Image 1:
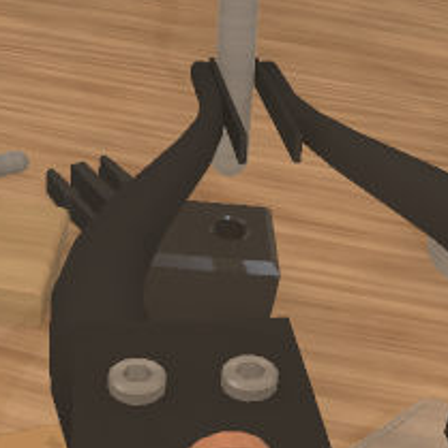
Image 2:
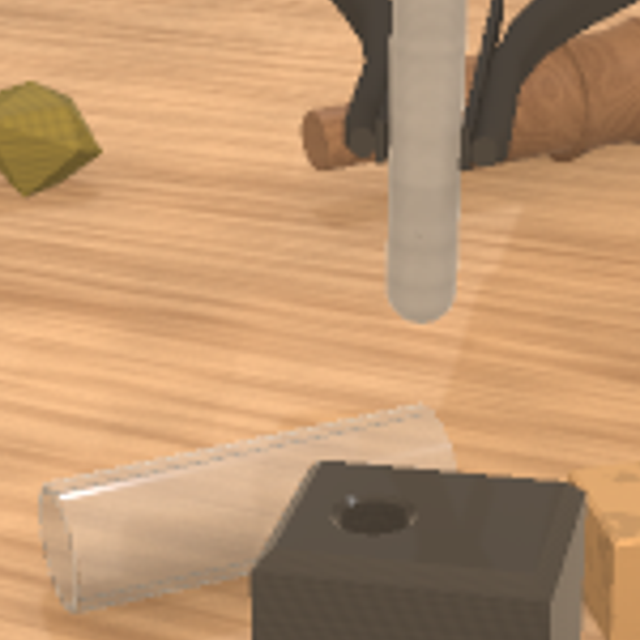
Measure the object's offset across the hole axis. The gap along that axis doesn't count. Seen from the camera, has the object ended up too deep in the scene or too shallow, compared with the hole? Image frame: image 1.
Too shallow
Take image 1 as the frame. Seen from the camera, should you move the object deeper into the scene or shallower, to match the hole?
Deeper
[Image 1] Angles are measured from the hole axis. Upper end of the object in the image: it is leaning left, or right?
left
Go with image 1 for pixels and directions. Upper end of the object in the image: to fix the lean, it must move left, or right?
right
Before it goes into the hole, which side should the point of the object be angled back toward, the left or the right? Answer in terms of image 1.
It should be angled back toward the left.
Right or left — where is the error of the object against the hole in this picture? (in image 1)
Left
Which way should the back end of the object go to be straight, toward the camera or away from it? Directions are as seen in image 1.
Toward the camera, by 6°.
